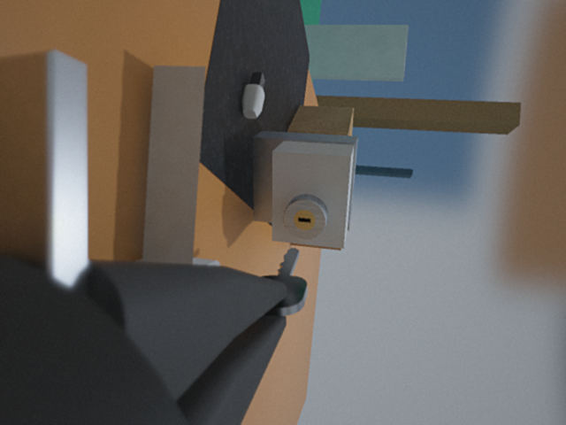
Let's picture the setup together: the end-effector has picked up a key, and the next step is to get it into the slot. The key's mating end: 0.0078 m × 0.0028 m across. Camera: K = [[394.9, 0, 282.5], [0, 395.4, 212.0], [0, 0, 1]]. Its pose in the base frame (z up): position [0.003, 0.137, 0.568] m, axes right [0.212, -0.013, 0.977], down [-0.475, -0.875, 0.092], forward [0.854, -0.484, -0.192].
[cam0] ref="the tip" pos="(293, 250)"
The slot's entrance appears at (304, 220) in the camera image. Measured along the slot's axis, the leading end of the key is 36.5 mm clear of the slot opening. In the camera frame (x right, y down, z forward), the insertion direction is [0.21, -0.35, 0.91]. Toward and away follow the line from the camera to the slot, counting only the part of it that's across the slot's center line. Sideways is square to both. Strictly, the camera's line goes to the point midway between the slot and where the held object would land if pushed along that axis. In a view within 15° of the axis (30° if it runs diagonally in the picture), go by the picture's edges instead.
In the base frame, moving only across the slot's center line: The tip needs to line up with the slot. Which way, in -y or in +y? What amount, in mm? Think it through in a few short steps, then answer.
Move right ≈ -1.0 mm, along [-0.04, -0.33, 0.94]
Move away from the camera ≈ -2.8 mm, along [-0.13, -0.93, -0.33]
y: -1.0 × -0.33 + -2.8 × -0.93 = 2.9 mm
=> +y, 2.9 mm
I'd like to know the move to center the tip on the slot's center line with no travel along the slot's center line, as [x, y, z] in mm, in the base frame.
[0.4, 3.0, 0.0]
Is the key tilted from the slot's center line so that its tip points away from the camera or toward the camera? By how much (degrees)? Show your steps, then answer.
If it were straight, the key would be seen about 29° from end-on
It's seen about 27° from end-on
Its tail end leans 29 - 27 = 2° toward the camera, so its tip points away from the camera
=> away, 2°
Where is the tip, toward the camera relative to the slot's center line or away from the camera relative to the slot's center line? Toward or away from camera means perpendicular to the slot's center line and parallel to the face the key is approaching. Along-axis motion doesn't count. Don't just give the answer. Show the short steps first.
Tip at (293, 250), slot at (304, 220)
Gap along the axis ≈ 36.5 mm
Pushed straight in, it lands at (304, 224)
Its miss has a component of 4.1 px away from the camera
Scale that way ≈ 1.46 px/mm
Offset = 4.1 / 1.46 = 2.8 mm
=> away
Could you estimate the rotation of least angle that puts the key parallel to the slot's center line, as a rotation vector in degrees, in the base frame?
[0, -1, 1]
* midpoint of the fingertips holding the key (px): (272, 304)
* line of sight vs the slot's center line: 24°
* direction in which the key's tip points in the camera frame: [0.20, -0.33, 0.92]
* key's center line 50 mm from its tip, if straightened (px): (271, 301)
